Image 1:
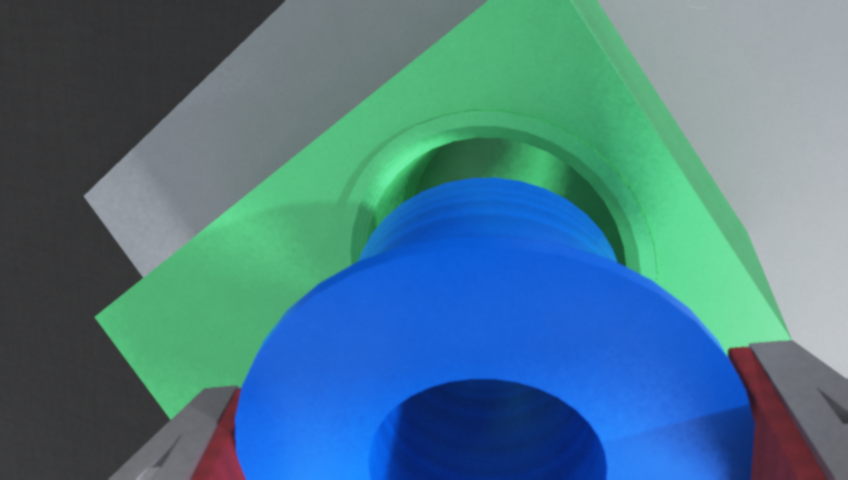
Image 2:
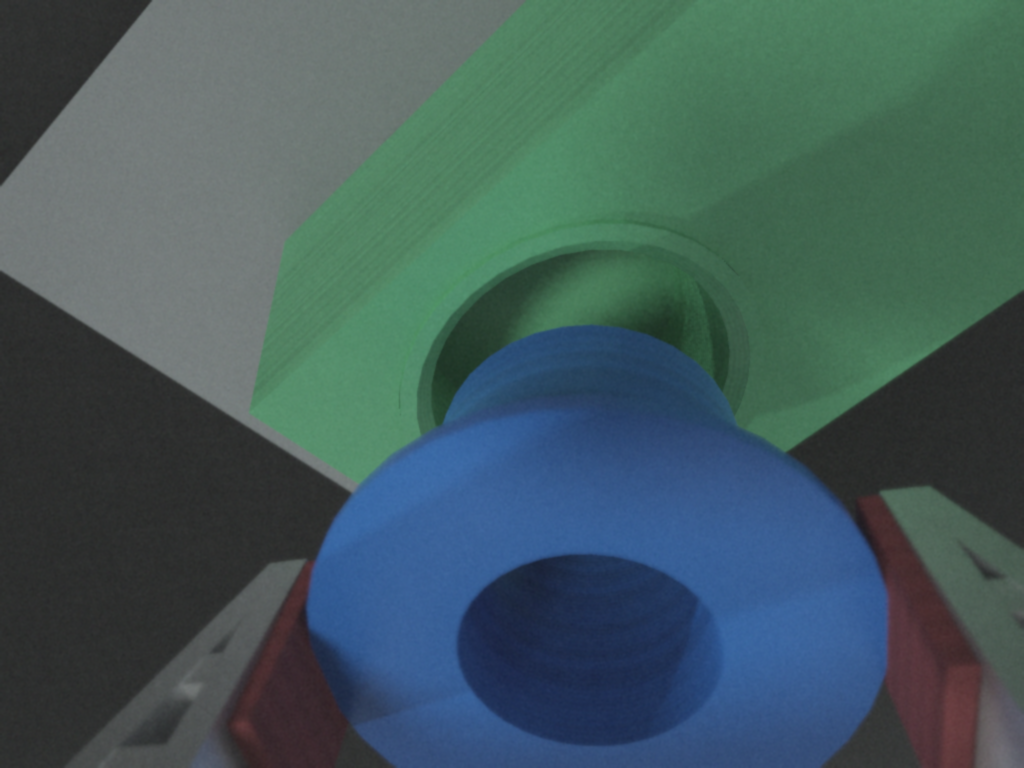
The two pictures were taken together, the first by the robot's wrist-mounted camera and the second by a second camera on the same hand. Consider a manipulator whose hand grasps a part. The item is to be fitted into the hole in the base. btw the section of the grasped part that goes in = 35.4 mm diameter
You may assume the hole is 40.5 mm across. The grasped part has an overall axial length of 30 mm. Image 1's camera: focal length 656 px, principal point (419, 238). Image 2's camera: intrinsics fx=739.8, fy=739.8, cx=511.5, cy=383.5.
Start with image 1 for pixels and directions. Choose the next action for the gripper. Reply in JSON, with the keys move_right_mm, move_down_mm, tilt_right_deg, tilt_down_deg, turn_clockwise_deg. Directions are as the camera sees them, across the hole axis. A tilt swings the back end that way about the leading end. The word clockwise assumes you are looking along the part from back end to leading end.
{"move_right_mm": -2.8, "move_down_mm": 0.7, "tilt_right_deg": -14, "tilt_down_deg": -9, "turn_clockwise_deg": 0}

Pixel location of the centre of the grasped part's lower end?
(485, 300)

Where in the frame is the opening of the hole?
(485, 273)

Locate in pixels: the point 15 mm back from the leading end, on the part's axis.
(485, 372)

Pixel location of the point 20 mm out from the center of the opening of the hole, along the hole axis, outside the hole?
(446, 330)

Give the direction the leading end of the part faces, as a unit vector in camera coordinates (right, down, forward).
[0.09, -0.46, 0.88]

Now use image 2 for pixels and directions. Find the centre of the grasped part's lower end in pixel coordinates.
(587, 462)

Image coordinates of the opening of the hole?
(587, 398)

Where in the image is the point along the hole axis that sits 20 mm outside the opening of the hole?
(631, 505)

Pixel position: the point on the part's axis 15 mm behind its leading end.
(587, 544)

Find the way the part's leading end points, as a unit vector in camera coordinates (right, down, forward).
[0.09, -0.46, 0.88]

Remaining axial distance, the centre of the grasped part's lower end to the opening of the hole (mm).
11.3 mm

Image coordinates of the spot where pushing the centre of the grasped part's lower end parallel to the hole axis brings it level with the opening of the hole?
(566, 406)

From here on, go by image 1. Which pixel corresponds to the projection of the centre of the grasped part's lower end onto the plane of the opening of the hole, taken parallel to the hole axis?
(503, 271)

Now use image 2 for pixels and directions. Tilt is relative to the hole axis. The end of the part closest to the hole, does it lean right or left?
It leans right.
